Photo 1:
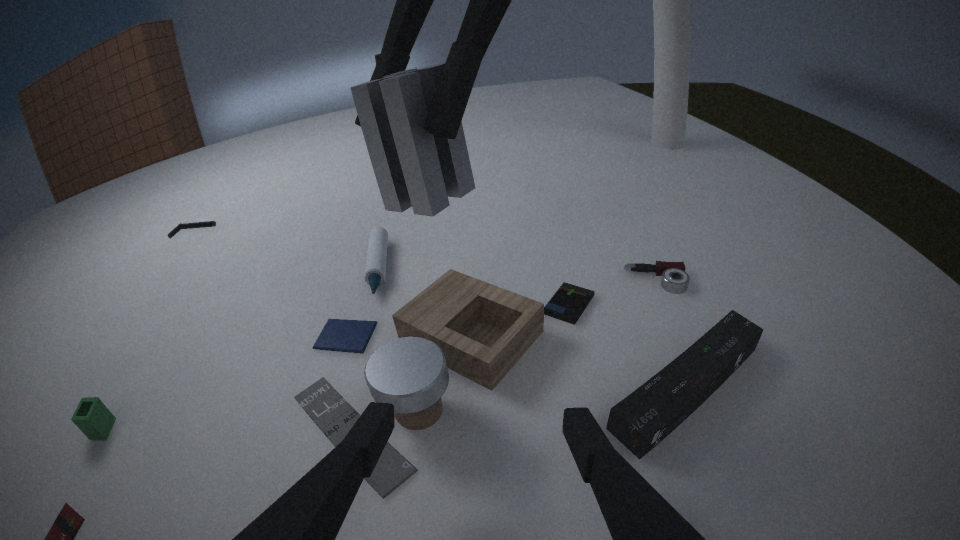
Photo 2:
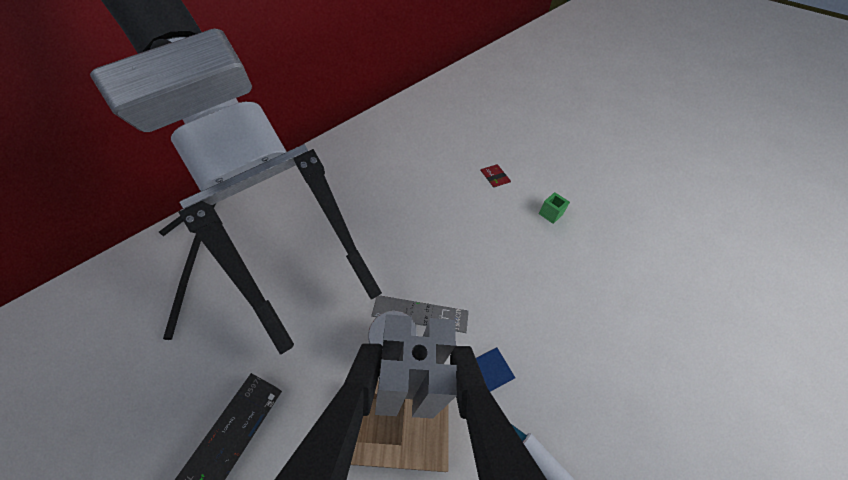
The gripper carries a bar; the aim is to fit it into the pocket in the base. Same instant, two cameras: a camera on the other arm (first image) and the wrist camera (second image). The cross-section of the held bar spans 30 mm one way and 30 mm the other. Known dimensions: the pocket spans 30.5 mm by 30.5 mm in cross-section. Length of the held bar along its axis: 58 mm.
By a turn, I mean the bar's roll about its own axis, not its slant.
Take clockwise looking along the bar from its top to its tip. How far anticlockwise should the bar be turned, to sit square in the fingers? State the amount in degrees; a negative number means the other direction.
0.8

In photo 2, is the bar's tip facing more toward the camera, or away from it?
Away

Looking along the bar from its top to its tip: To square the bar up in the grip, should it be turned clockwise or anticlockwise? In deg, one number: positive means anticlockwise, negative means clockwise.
0.8
